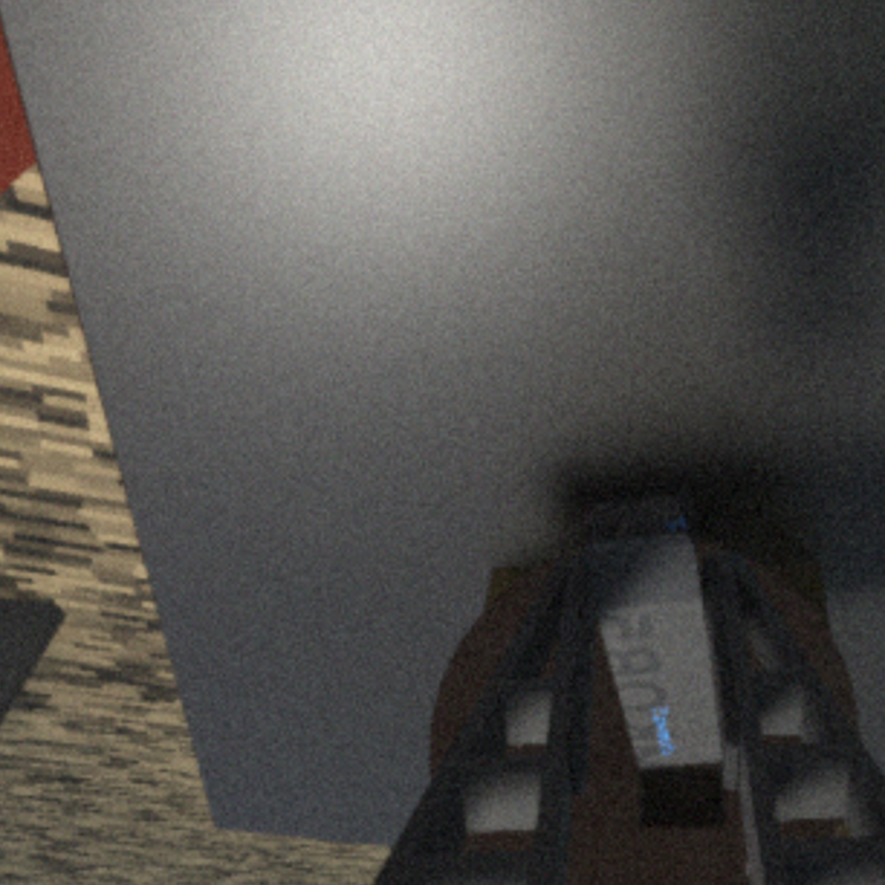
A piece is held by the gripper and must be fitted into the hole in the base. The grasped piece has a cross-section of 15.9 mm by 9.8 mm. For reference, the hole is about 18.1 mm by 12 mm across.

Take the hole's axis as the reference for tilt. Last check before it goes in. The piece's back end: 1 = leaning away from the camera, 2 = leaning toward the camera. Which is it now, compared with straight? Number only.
1
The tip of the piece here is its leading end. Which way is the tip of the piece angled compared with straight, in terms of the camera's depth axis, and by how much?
Toward the camera, 7°
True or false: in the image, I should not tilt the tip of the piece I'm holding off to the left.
False
